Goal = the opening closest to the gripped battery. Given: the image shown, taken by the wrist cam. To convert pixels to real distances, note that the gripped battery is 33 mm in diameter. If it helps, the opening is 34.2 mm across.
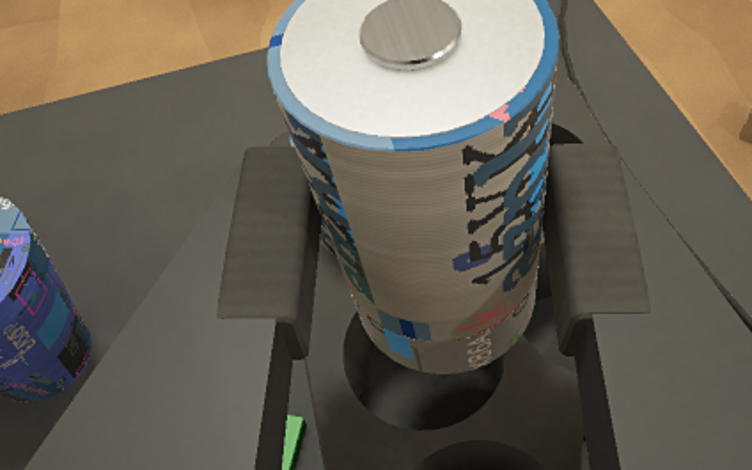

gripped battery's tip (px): (445, 288)
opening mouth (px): (424, 347)
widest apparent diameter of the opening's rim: 163 px
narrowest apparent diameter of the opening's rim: 154 px
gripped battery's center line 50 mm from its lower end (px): (420, 102)
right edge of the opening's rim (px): (505, 342)
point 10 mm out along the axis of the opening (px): (422, 327)
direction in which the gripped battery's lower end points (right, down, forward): [0.08, 0.59, 0.80]
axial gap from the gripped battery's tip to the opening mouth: 22.3 mm
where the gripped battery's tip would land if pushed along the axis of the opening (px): (446, 337)
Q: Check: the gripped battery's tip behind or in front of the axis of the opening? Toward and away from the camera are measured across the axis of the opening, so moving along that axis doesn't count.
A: behind
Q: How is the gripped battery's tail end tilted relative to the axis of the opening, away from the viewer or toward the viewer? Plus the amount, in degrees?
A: 0 degrees
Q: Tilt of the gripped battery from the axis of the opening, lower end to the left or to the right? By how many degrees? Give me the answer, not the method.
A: right, 3 degrees
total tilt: 3 degrees
